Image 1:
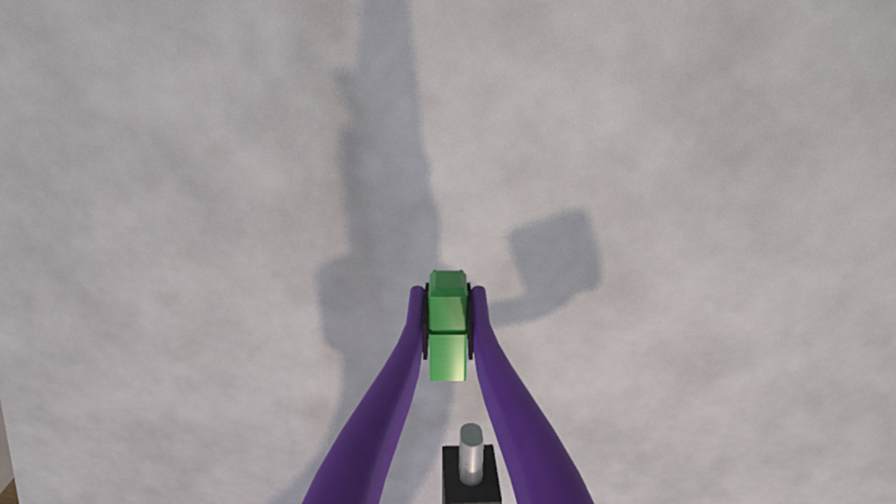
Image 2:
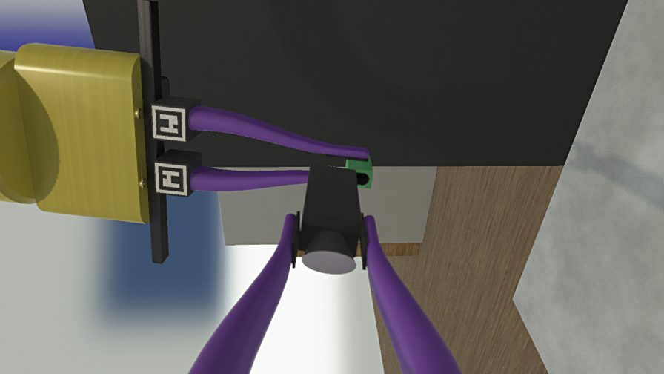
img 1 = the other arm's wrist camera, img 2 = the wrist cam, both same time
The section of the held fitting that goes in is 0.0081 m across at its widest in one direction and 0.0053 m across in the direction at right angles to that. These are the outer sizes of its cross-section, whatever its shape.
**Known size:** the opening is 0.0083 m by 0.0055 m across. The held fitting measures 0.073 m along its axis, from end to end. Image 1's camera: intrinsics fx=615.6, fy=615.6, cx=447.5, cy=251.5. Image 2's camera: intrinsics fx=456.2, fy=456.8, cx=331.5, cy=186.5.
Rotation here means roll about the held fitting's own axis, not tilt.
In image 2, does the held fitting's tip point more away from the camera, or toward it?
Away
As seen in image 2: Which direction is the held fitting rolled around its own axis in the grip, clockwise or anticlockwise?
Clockwise
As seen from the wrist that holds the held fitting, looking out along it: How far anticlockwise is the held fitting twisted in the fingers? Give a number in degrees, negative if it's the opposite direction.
-7
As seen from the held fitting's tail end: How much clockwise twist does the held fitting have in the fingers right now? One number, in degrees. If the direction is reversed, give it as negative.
+7
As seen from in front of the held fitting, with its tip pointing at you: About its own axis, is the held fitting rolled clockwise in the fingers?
No
